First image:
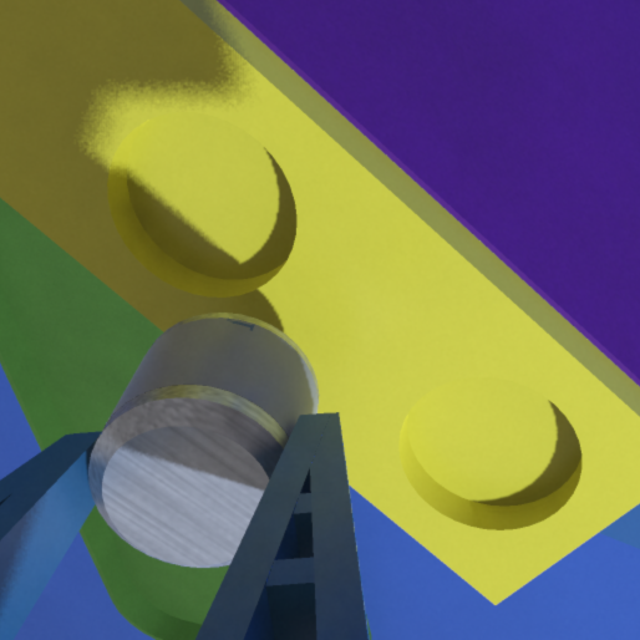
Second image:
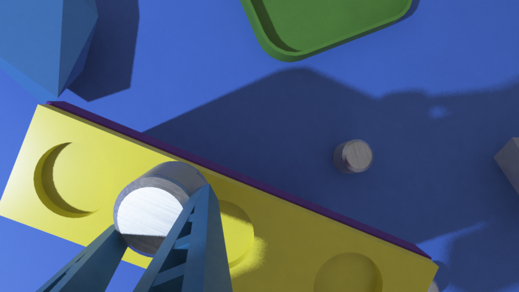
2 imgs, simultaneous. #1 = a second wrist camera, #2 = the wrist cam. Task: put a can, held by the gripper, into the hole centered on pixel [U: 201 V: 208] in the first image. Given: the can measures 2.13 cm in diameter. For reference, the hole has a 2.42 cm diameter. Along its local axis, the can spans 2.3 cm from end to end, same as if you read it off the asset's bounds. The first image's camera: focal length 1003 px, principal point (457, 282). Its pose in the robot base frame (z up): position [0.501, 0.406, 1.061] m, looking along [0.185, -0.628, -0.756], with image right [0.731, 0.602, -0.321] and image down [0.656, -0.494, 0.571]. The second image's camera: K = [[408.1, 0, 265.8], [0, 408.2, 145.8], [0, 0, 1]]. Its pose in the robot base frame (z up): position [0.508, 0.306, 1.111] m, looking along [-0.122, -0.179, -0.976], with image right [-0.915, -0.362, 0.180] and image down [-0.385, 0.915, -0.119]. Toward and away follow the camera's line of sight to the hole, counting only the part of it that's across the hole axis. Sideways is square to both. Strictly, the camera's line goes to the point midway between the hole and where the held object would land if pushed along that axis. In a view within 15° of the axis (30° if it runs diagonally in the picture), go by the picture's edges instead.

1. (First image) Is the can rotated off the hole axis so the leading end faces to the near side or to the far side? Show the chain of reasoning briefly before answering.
If it were straight, the can would be seen about 39° from end-on
It's seen about 33° from end-on
Its rear end leans 39 - 33 = 6° to the near side, so its leading end points to the far side
So: Far side

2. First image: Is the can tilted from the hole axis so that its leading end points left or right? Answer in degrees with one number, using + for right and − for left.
-7

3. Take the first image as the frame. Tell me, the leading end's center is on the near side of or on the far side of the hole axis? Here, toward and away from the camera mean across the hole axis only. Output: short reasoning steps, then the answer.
The first image: leading end at (233, 383), hole at (201, 208)
The second image: leading end at (177, 194), hole at (217, 235)
Let g be the gap along the axis, d the offset away from the first image's camera, and s the offset to the right in the first image
s ≈ 16.5 mm
In the first image it looks 12.2 mm out along the axis: 0.53 g + 0.84 d - 0.1 s = 12.2
In the second image it looks -11.2 mm out along the axis: 0.32 g - 0.92 d - 0.25 s = -11.2
Solving: g = 9.0 mm, d = 10.8 mm
So: Far side

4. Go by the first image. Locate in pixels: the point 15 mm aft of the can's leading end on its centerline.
(205, 454)

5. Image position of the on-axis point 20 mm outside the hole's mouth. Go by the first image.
(126, 279)

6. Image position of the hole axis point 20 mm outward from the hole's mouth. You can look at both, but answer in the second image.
(214, 259)

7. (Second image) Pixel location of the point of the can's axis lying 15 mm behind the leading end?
(161, 210)

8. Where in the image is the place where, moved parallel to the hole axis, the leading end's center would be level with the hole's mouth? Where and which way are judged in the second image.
(181, 188)

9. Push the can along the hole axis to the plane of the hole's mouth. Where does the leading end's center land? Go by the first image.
(258, 347)
